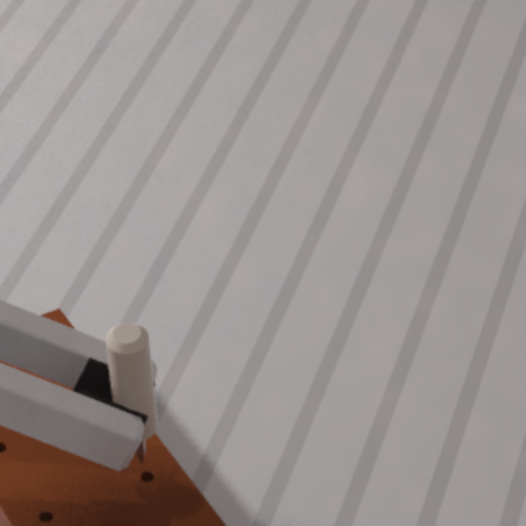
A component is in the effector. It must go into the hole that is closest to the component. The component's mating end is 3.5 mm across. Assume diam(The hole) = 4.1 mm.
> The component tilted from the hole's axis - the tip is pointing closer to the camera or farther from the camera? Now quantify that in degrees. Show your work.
If it were straight, the component would be seen about 46° from end-on
It's seen about 41° from end-on
Its rear end leans 46 - 41 = 5° closer to the camera, so its tip points farther from the camera
Answer: Farther, 5°

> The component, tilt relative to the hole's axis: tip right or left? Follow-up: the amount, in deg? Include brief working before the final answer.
Tip at (141, 463)
50 mm back along its center line: (127, 340)
If it were straight, that would be at (134, 329)
The difference has a component of 7.2 px left
At about 3.67 px/mm, that's 7.2 / 3.67 = 2.0 mm
Its rear end leans asin(2.0 / 50) = 2° that way, so its tip points right
Answer: Right, 2°

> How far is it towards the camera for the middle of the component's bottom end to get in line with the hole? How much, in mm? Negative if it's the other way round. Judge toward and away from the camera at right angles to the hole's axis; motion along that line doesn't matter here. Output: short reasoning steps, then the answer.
Tip at (141, 463), hole at (147, 476)
Gap along the axis ≈ 6.5 mm
Pushed straight in, it lands at (142, 479)
Its miss has a component of 3.1 px closer to the camera
Scale that way ≈ 2.46 px/mm
Offset = 3.1 / 2.46 = 1.3 mm
Answer: -1.3

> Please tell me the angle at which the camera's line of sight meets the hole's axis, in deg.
46°

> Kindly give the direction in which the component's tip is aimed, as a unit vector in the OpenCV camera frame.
[0.07, 0.78, 0.62]

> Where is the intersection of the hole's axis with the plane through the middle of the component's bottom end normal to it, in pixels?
(146, 459)
